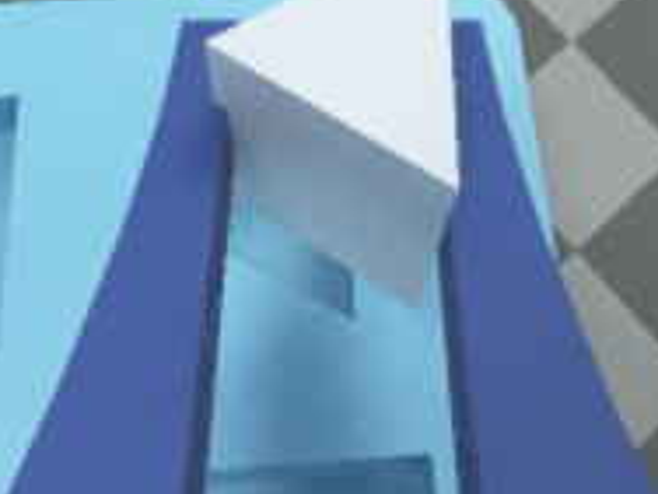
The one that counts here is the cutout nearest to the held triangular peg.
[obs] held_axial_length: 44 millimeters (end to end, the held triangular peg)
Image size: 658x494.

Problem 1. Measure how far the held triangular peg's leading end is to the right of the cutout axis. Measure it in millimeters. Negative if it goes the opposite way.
+9

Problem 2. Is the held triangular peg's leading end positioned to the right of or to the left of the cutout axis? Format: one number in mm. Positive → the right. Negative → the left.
+9

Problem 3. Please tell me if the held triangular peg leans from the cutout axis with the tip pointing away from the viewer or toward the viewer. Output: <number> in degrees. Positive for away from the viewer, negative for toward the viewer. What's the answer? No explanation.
0

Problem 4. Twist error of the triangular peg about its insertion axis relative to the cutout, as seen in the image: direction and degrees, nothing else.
clockwise 4°

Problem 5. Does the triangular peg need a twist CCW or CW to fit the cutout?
It needs a 4° twist CCW.

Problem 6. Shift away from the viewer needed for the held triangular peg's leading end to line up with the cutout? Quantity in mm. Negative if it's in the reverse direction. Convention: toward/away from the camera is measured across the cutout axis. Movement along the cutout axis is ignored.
+5

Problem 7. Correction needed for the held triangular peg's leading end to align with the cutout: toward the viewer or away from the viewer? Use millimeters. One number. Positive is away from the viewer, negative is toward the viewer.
+5
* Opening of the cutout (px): [277, 198]
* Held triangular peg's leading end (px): [349, 192]
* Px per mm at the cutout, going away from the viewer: 7.5
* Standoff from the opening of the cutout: 21 mm
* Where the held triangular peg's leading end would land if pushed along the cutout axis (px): [342, 241]
